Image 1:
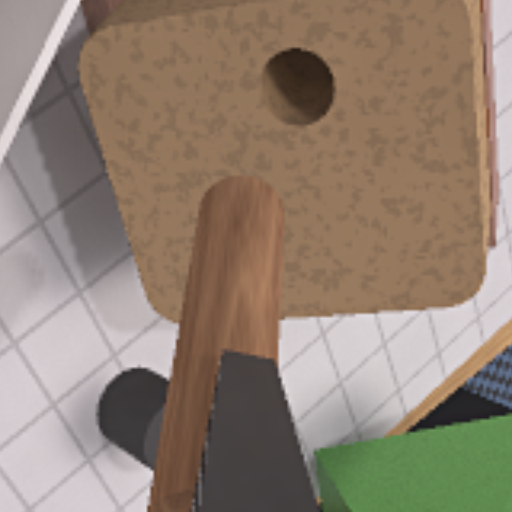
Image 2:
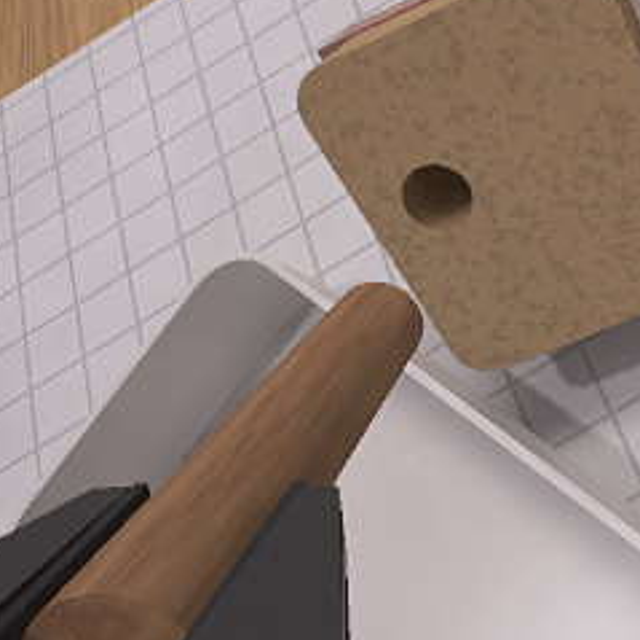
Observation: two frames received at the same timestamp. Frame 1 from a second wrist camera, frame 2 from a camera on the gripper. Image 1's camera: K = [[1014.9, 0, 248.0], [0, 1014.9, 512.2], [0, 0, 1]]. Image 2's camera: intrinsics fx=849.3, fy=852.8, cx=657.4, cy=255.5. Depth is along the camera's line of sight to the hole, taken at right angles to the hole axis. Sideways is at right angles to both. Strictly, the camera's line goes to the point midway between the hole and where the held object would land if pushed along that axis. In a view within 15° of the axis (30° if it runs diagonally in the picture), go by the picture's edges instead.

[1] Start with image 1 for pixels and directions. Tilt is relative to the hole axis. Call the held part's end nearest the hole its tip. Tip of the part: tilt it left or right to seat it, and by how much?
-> Right by 9°
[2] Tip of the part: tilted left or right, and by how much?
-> Left by 9°
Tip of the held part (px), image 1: [241, 216]
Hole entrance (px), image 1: [297, 88]
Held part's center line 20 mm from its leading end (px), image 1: [234, 281]
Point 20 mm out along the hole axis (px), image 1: [279, 128]
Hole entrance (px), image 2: [437, 197]
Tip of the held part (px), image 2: [379, 323]
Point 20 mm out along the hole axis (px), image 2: [417, 236]
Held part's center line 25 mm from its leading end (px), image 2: [325, 393]
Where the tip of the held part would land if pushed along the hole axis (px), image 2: [441, 197]
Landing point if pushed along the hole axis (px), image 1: [297, 92]
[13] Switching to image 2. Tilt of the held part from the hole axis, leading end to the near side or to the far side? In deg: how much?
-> 7° to the far side
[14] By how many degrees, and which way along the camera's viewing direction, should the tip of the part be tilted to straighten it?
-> 7° toward the camera
